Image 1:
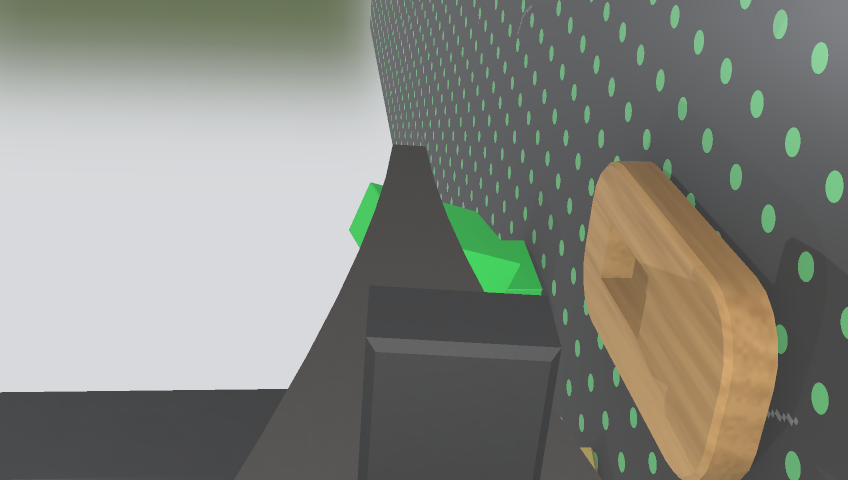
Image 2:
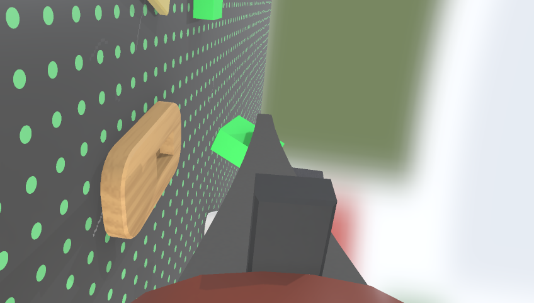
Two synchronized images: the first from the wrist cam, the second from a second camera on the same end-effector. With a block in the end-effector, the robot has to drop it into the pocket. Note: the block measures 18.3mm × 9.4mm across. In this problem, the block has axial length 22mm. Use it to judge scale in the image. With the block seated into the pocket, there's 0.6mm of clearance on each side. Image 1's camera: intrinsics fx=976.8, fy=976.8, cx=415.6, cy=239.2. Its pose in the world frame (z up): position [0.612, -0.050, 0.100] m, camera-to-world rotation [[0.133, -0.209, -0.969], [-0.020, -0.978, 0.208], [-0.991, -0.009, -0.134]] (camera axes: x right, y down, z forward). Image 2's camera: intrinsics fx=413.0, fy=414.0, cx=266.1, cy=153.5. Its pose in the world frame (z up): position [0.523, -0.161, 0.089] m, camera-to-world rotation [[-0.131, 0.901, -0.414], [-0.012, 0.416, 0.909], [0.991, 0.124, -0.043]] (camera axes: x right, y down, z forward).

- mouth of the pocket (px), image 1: [623, 278]
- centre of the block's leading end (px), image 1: [486, 260]
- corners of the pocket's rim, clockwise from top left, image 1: [610, 220], [649, 278], [637, 340], [600, 277]
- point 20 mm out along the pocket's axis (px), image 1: [499, 277]
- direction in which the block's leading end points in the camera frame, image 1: [0.85, 0.21, 0.49]
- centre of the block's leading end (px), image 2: [224, 131]
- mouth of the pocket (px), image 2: [165, 154]
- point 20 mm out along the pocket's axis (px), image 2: [220, 160]
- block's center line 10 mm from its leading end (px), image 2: [246, 144]
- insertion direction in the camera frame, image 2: [-0.99, -0.12, 0.04]
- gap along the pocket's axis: 18.7 mm
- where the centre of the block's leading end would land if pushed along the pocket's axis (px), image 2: [177, 125]
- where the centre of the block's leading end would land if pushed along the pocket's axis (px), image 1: [592, 261]
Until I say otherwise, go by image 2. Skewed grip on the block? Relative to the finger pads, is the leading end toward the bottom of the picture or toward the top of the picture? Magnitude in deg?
up, 20°
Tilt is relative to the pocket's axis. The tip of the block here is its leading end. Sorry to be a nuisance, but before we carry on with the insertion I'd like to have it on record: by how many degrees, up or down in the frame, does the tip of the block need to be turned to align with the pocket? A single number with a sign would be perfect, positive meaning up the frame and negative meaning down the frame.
-25°
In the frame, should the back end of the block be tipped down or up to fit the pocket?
up
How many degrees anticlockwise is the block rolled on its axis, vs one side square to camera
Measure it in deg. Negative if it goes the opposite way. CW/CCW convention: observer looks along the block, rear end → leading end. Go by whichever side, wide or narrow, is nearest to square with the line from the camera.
29
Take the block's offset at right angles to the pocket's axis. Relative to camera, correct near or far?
Near
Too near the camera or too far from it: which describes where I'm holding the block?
Too far from it.
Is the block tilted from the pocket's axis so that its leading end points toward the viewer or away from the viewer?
away
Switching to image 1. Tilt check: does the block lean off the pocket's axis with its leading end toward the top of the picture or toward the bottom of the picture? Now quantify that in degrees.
down, 11°
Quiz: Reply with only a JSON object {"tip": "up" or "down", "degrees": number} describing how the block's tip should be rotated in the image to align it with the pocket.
{"tip": "up", "degrees": 11}
